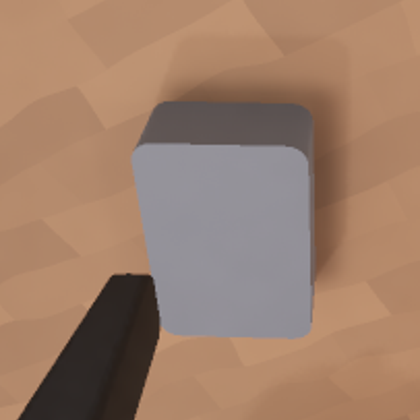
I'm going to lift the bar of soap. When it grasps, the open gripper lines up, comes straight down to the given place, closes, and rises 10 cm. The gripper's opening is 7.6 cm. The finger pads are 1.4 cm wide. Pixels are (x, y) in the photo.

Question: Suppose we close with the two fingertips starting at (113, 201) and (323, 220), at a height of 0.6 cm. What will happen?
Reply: It's held firmly, and lifts cleanly.
